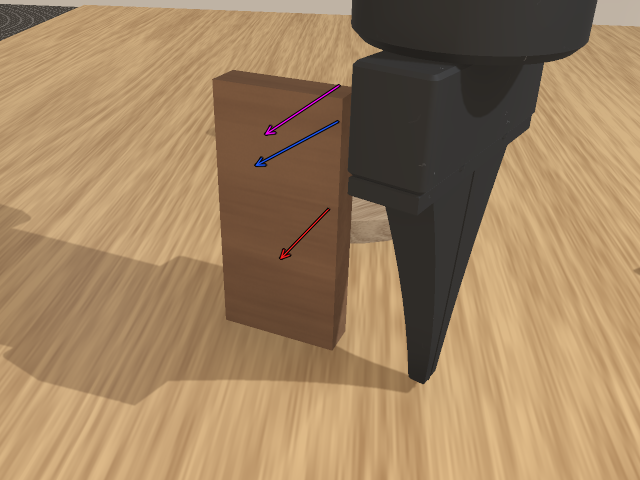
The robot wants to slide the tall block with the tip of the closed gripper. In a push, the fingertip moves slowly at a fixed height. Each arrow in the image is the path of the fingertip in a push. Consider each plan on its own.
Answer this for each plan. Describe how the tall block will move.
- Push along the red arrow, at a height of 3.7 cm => It starts to tip over.
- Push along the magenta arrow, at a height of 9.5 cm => It starts to tip over.
